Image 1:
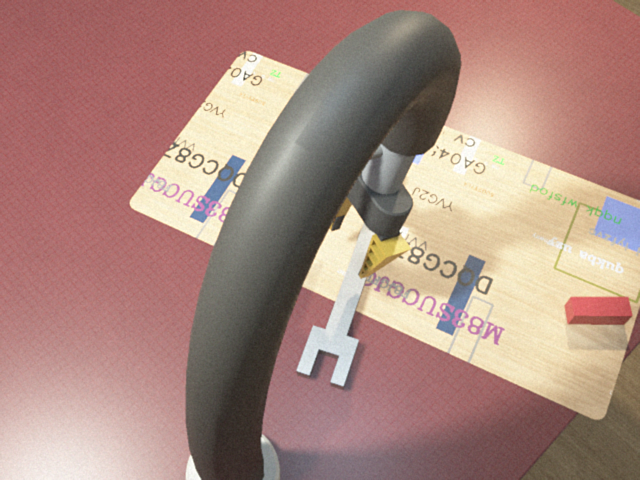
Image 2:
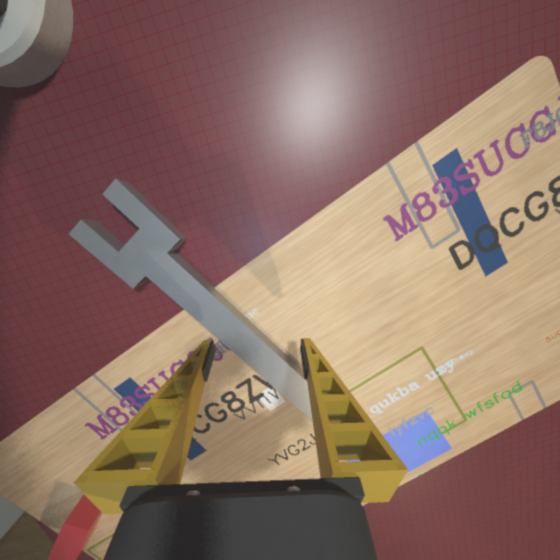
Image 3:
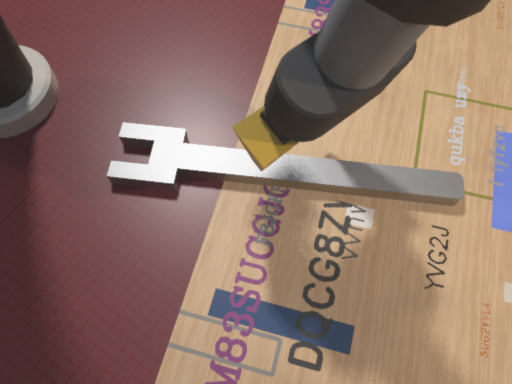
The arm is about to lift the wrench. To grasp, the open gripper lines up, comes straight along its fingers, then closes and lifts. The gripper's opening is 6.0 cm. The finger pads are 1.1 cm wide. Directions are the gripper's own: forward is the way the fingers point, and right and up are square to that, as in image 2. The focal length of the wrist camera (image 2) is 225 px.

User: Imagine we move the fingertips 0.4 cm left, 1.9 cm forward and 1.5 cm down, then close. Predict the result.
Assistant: It slips out of the fingers as they lift.

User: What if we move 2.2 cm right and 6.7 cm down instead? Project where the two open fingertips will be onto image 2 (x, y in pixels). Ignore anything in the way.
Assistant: (251, 403) and (321, 401)

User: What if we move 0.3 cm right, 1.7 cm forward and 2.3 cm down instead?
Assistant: (226, 350) and (299, 349)

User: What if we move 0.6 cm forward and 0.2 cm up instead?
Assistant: (216, 337) and (299, 336)
